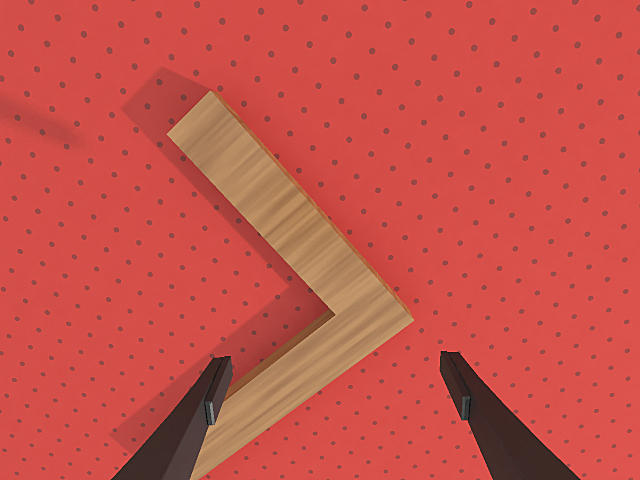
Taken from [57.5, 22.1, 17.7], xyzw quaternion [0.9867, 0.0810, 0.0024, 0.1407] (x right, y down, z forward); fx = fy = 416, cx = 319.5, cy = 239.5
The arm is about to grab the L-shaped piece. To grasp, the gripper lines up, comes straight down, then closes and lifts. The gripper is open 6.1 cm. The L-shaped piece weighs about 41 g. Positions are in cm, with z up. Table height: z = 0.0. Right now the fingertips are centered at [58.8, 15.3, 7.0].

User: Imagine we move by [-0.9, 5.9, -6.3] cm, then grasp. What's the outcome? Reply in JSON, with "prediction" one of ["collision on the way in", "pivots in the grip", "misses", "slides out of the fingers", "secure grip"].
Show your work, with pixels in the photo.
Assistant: Open fingertips: [260, 146] and [413, 140]
Their height above the table: 0.7 cm
Way in: a finger hits the L-shaped piece at [254, 139].
Answer: {"prediction": "collision on the way in"}

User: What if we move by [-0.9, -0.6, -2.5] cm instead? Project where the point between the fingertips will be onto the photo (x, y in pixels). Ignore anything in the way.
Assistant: [306, 333]

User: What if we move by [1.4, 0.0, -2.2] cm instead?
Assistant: [373, 333]

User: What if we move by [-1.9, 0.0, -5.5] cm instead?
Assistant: [287, 282]

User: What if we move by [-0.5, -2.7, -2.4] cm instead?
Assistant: [308, 386]
